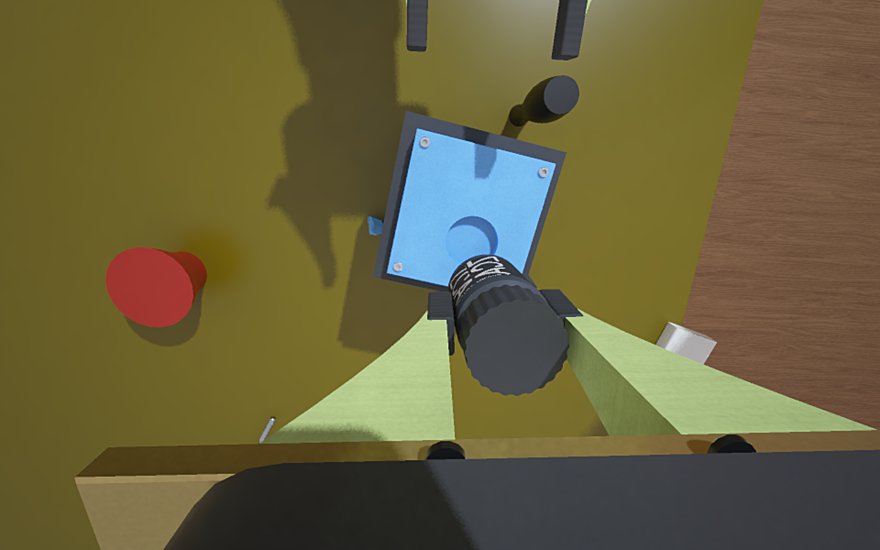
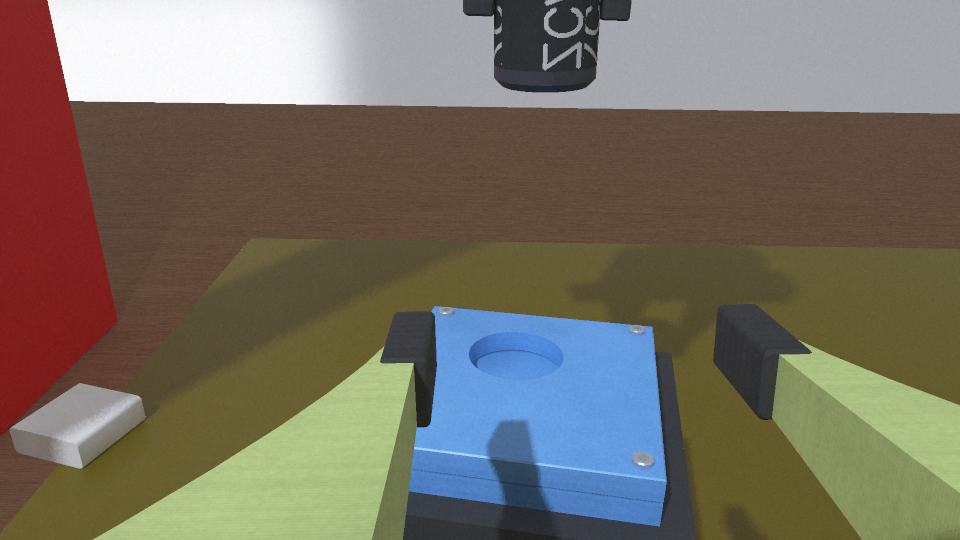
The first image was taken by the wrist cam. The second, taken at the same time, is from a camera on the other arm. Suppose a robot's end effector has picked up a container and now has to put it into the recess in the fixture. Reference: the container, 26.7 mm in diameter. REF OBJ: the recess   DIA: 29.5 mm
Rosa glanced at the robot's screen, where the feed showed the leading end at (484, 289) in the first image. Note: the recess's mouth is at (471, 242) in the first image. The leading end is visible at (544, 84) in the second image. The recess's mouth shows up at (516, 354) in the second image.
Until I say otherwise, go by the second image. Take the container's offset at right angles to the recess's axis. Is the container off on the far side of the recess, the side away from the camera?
Yes

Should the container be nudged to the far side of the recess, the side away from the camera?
No
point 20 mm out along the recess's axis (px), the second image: (518, 296)
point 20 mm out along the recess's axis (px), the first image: (476, 250)
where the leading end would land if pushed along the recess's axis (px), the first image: (463, 243)
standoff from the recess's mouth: 81.7 mm
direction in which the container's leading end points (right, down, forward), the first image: [-0.05, -0.27, 0.96]
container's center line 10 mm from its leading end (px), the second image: (545, 45)
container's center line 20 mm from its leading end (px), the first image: (495, 308)
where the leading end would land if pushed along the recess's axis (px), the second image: (530, 353)
